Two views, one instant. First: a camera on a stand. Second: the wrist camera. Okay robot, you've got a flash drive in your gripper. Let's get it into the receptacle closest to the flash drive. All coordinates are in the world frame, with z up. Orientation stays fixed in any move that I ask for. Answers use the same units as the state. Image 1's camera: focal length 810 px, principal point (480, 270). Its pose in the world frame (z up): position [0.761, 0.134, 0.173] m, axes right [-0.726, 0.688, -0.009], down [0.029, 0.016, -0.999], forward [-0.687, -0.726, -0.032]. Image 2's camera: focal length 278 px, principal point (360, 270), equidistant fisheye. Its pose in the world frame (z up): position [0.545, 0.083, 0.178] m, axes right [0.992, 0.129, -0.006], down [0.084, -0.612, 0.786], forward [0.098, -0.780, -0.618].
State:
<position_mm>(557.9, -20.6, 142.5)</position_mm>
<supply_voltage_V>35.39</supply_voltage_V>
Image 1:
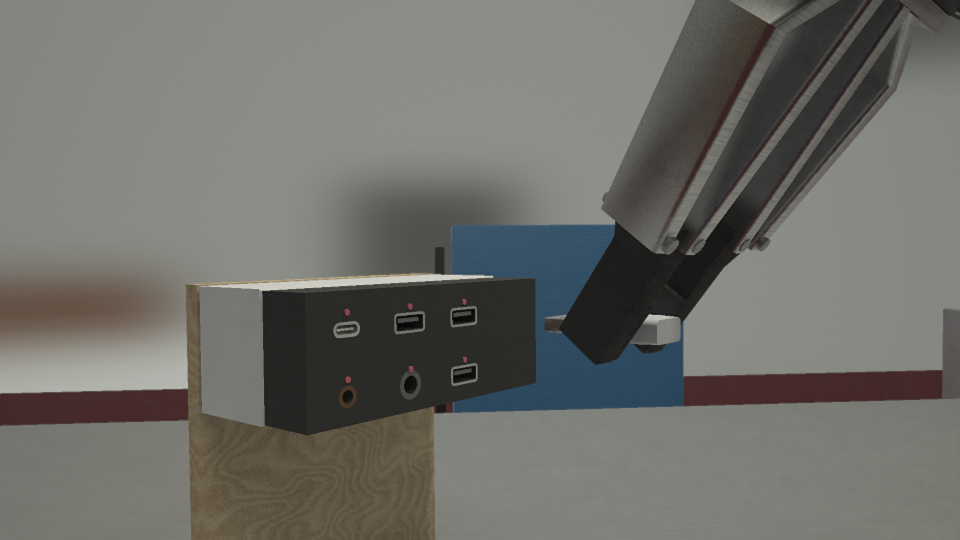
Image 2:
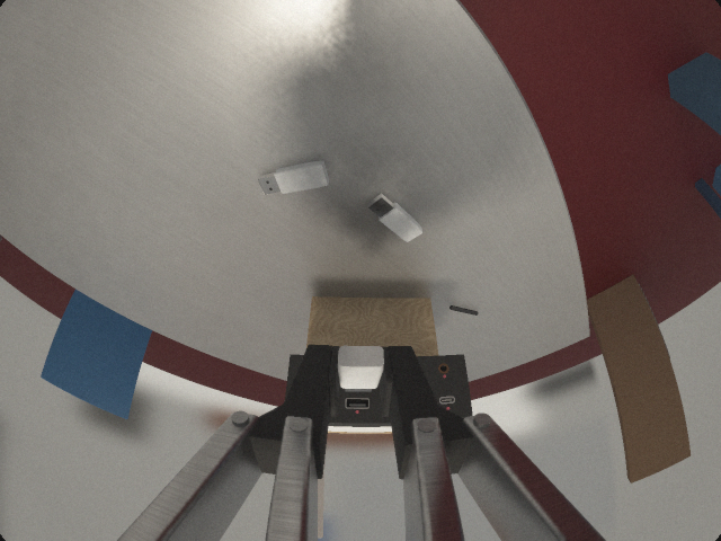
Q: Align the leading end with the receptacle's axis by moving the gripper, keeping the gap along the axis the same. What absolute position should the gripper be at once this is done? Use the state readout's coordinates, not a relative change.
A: (558.0, -20.6, 142.6)
